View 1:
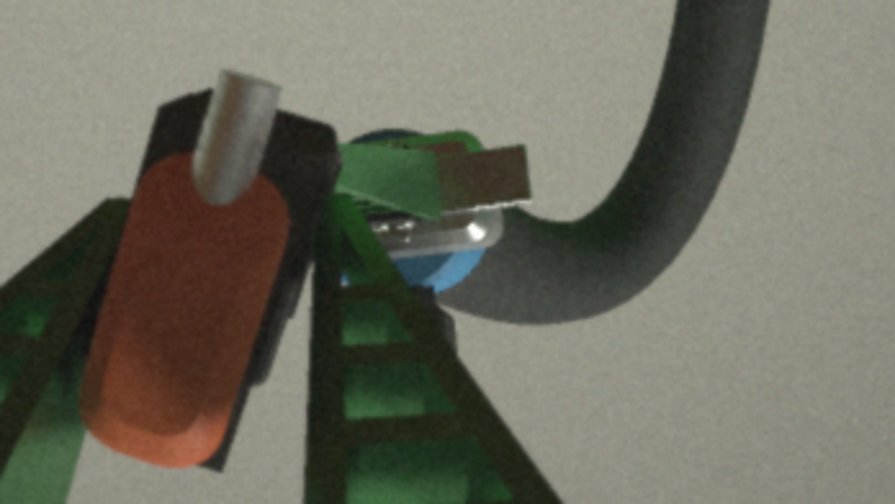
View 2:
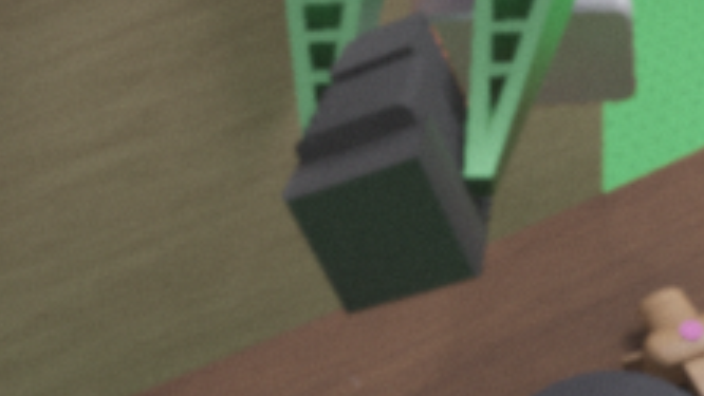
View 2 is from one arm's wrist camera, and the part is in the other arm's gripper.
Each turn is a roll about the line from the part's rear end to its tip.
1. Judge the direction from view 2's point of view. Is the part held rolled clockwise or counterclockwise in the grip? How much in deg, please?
counterclockwise, 19°

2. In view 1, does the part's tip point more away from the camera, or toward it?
away
